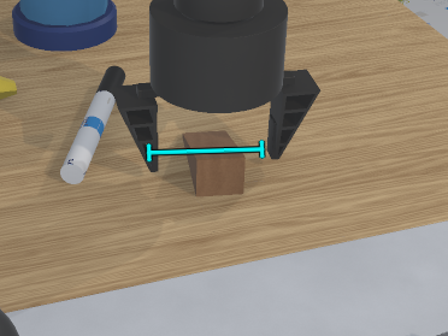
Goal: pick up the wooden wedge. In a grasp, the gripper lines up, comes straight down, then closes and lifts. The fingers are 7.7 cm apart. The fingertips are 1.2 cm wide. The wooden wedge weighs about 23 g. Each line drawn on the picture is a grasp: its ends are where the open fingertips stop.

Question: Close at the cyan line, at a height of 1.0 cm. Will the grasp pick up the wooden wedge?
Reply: Yes.
